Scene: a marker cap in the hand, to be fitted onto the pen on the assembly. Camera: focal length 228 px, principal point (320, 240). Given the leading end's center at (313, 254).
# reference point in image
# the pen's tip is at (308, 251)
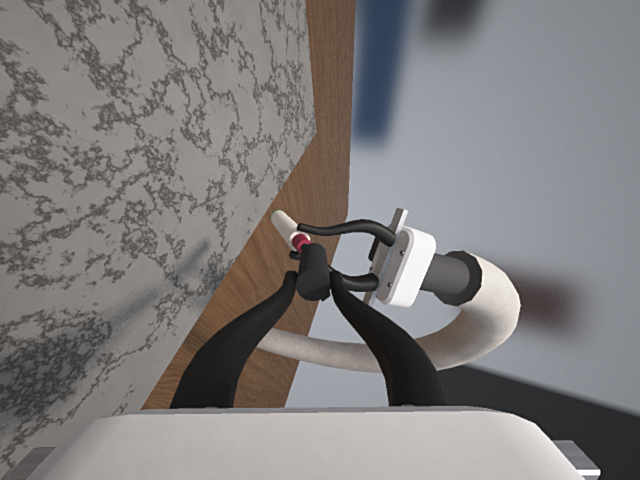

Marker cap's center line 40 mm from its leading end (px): (313, 278)
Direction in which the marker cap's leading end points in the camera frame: [-0.02, -0.29, 0.96]

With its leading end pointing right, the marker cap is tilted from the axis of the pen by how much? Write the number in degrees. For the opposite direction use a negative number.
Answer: +19
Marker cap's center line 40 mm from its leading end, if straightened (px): (335, 278)
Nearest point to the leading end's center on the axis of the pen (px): (315, 259)
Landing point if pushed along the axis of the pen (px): (307, 247)

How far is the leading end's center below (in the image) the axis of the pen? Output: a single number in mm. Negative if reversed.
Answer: -3.8

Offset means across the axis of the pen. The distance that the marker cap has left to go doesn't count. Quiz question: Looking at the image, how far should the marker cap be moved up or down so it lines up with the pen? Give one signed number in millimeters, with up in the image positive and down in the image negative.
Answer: -3.8 mm
